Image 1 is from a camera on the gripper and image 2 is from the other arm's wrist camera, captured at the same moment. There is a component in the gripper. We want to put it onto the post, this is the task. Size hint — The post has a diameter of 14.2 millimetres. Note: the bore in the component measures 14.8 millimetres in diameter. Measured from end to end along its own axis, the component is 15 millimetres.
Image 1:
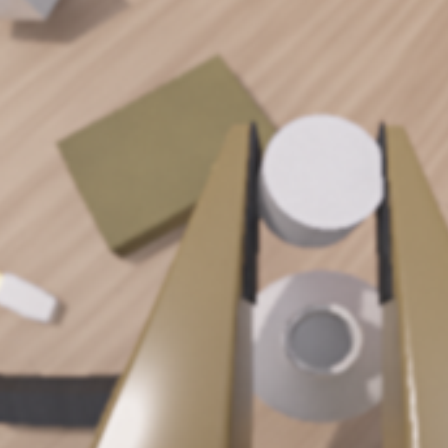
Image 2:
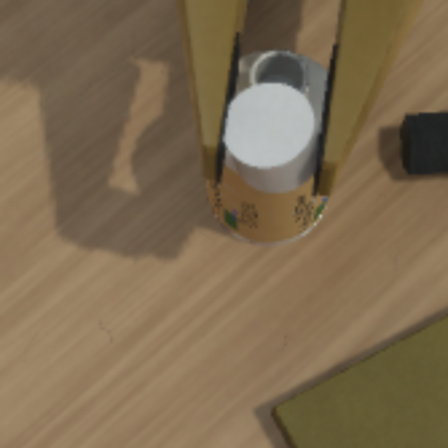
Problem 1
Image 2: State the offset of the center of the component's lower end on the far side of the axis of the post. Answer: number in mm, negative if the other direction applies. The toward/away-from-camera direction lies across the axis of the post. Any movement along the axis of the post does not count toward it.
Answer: -24.4
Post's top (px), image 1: (322,339)
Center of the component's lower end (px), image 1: (309,198)
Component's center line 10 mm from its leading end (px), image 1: (320,179)
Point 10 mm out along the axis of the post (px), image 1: (322,334)
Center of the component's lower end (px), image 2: (277,152)
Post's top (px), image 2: (279,76)
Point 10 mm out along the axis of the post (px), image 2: (281,56)
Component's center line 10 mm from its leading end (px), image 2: (271,133)
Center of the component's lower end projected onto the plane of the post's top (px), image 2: (275,174)
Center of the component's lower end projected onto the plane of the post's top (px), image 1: (310,217)
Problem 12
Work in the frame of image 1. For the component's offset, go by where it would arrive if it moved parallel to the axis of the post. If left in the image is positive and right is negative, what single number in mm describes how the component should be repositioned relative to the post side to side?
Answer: -2.2 mm
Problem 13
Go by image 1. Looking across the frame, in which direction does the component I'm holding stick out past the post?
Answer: To the left.
